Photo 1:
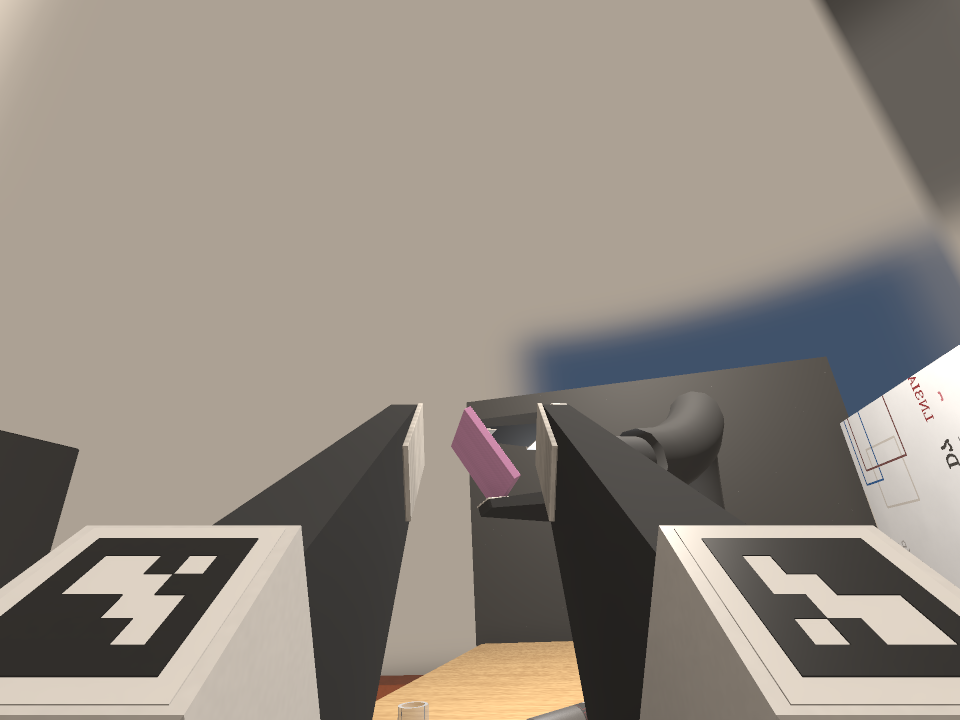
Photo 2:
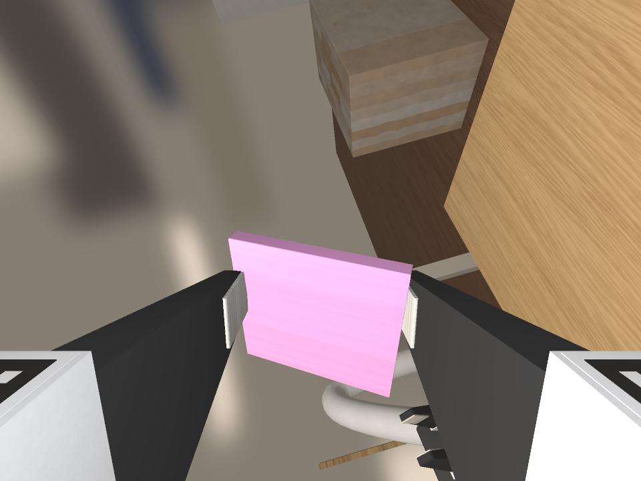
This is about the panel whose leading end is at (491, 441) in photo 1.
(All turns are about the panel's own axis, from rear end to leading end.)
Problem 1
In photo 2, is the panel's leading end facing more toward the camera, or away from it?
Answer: away
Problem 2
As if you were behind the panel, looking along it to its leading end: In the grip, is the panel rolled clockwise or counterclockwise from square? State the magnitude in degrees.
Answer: clockwise, 20°
